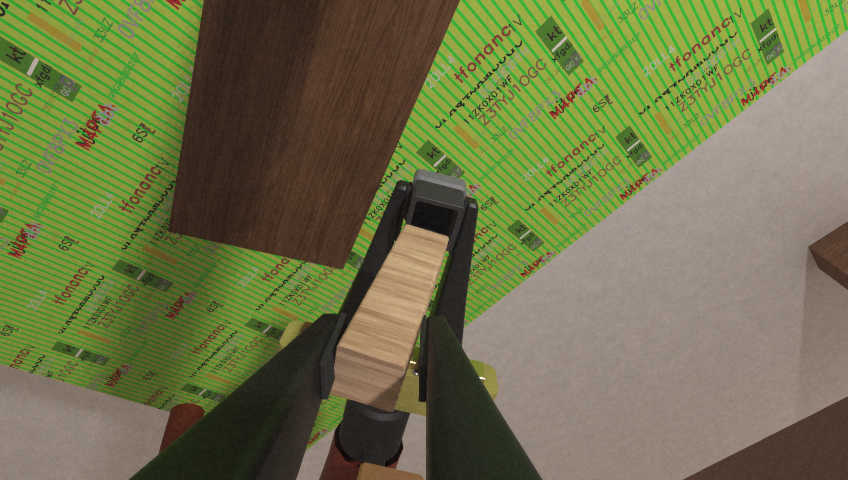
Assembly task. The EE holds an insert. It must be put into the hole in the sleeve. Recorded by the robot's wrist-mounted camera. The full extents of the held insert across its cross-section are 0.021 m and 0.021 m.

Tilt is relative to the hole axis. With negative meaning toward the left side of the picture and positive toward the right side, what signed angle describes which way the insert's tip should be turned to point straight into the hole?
-8°
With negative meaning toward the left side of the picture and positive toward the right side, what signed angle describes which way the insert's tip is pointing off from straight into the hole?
+8°
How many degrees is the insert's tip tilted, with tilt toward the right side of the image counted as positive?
8°
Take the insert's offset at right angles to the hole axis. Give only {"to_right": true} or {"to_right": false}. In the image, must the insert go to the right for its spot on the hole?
{"to_right": true}
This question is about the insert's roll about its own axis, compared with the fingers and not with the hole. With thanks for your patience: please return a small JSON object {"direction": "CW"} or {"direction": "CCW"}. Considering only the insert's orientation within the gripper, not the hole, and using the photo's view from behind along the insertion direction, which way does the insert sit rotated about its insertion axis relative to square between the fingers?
{"direction": "CW"}
